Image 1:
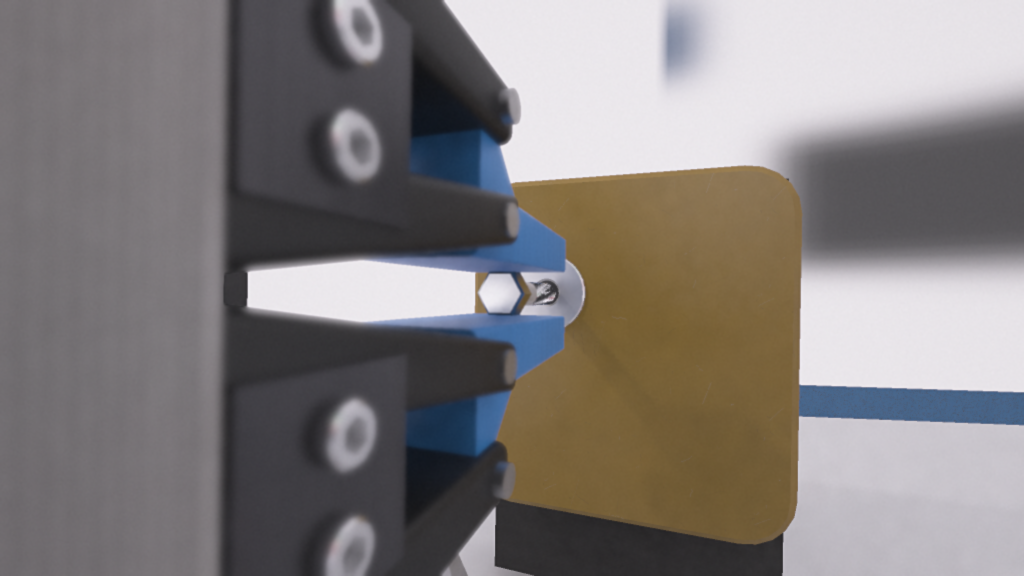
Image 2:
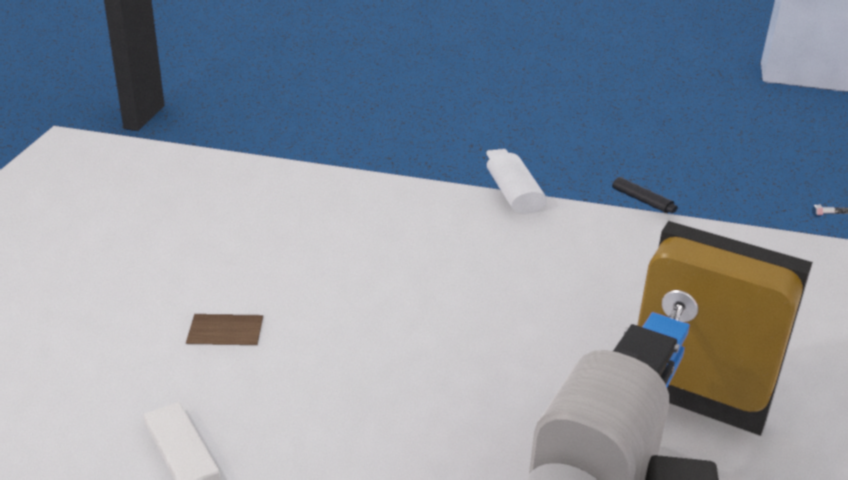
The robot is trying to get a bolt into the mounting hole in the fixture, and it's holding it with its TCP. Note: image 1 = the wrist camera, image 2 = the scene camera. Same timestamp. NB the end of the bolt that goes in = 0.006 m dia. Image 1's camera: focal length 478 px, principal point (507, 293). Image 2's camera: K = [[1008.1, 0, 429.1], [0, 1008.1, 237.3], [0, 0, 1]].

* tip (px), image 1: (545, 293)
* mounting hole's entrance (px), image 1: (546, 292)
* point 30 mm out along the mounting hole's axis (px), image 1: (507, 291)
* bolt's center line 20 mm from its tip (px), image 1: (521, 293)
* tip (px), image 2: (678, 309)
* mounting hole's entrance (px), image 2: (679, 307)
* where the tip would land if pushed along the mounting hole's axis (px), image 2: (679, 307)
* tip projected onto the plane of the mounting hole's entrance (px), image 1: (547, 293)
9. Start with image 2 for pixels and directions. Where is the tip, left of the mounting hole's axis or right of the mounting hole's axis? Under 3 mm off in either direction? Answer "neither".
neither
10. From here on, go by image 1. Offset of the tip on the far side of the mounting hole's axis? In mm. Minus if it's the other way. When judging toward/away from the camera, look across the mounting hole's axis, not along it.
-0.2
